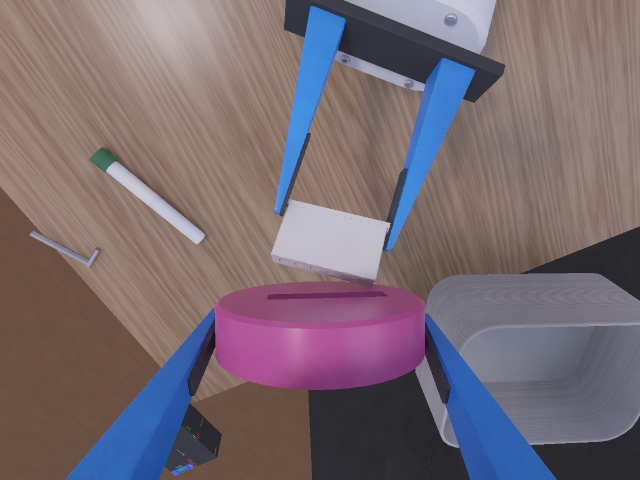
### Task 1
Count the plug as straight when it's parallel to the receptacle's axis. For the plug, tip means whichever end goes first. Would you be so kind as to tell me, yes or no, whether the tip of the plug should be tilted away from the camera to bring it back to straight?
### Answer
Yes
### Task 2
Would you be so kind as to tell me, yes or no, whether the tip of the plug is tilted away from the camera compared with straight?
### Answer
No
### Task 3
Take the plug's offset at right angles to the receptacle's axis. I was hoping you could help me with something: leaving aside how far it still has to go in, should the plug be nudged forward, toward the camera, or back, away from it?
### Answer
forward
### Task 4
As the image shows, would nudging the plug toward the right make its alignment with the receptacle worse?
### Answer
No
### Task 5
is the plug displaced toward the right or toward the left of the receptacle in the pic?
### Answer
toward the left
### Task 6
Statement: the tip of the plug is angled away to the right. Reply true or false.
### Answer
false
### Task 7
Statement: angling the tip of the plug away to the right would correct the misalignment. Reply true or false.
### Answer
true
